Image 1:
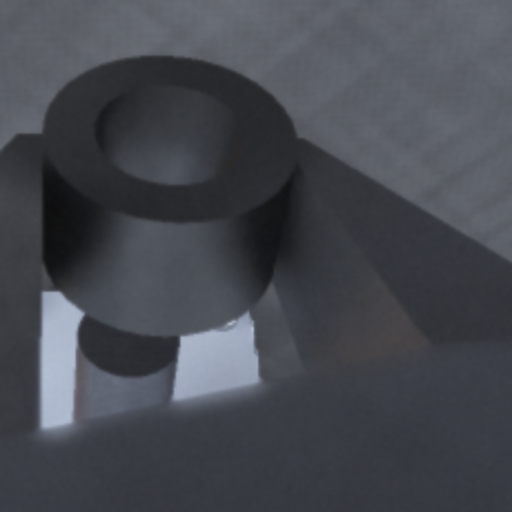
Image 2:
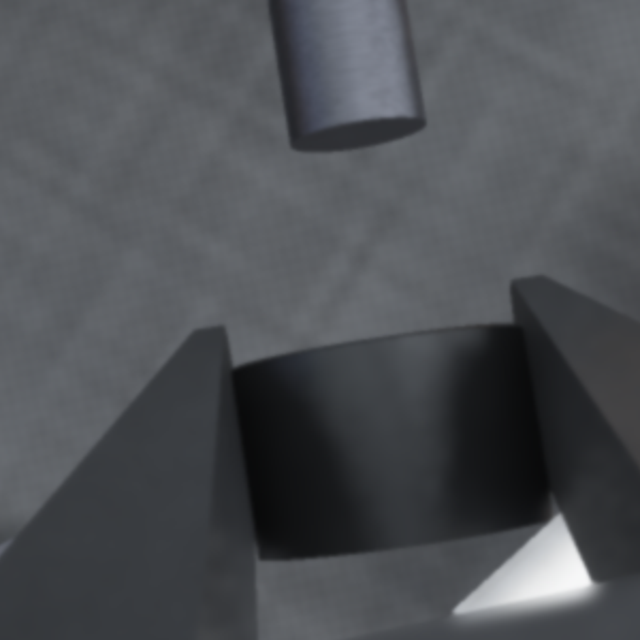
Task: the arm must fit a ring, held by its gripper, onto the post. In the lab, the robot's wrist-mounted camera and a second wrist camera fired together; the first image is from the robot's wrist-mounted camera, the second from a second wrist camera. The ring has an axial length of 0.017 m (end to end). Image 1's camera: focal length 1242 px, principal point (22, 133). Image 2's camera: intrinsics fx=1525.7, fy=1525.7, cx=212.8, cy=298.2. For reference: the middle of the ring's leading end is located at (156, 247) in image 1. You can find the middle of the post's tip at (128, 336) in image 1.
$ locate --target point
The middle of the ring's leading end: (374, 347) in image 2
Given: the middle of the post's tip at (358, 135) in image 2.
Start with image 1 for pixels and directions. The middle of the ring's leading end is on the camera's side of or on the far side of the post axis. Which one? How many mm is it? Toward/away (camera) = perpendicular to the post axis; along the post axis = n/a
3.7 mm to the camera's side
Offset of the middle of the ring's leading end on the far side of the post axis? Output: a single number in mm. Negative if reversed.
-3.7
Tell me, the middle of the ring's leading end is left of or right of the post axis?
right
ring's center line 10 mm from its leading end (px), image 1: (164, 183)
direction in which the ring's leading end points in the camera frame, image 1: [-0.01, 0.75, 0.66]
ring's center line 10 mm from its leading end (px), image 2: (392, 456)
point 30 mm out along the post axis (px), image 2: (409, 448)
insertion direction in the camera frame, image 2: [-0.15, -0.98, 0.11]
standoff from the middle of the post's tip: 20.5 mm
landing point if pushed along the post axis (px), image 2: (339, 129)
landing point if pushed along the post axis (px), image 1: (144, 360)
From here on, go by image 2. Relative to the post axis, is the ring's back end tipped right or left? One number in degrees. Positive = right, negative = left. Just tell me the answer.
0
